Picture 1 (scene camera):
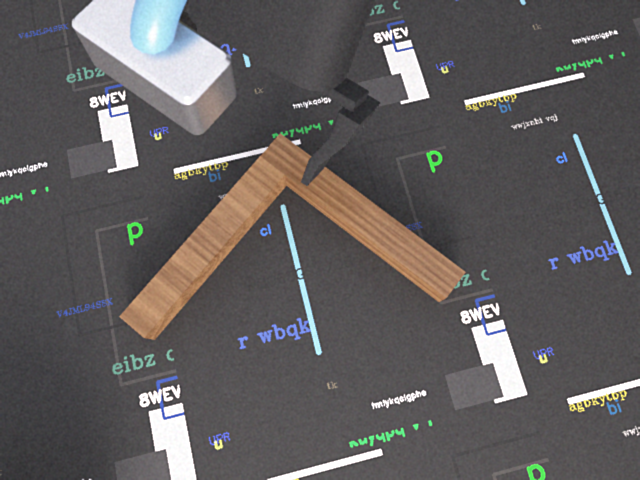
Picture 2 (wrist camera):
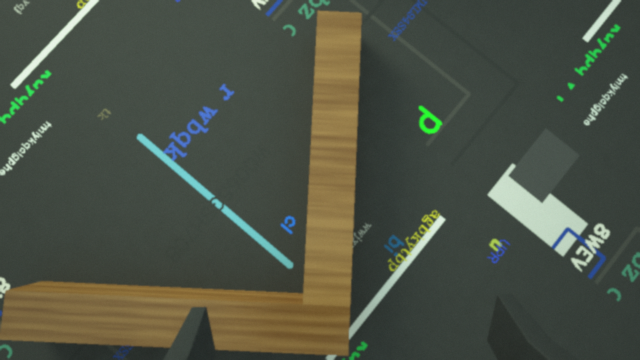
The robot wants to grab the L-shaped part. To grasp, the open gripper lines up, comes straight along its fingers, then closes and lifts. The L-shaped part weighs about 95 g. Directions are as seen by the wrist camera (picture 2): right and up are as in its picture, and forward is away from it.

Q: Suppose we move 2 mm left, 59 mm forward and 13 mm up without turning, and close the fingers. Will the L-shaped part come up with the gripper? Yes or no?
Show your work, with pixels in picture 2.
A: Open fingertips: (244, 252) and (431, 245)
Their height above the table: 22 mm
Way in: clear.
The fingers overlap it by 7 mm from their tips.
Width at the pads: 22 mm
Once gripped, the pads press on it about 5° from head-on.
Weight: about 95 g
Center of mass: (256, 239)
The pads can hold that.
Answer: Yes

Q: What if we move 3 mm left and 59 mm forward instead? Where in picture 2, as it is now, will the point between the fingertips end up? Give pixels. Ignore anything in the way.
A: (335, 276)

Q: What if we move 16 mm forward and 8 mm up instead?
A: (348, 285)

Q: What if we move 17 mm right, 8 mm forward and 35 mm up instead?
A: (398, 213)
